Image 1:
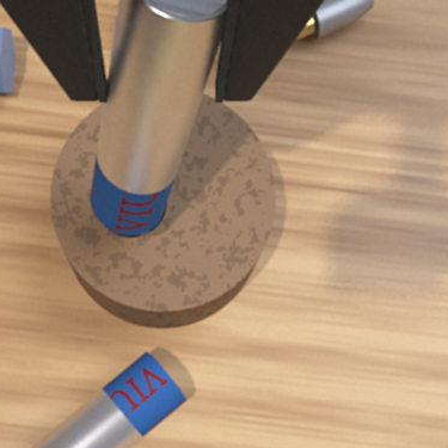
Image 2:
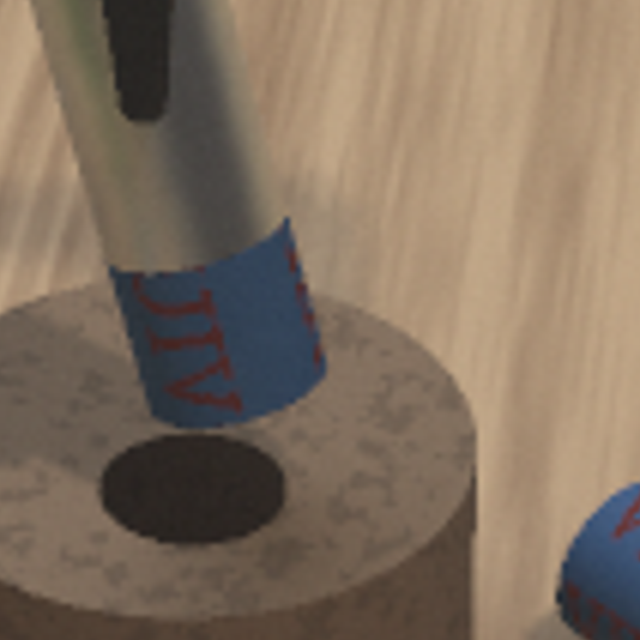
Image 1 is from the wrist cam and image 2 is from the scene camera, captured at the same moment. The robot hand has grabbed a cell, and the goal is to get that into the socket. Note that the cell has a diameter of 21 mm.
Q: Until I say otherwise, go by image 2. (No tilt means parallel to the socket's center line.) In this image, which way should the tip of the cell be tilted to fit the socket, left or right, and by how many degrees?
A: Left, 13 degrees
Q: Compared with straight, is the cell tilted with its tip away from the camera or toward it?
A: It's tilted with its tip toward the camera.
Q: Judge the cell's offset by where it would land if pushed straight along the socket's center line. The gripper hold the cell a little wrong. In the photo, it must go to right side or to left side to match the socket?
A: Left side
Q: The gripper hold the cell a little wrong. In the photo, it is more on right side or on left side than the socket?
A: Right side
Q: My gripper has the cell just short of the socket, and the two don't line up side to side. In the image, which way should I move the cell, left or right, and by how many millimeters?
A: Left, 5.6 mm
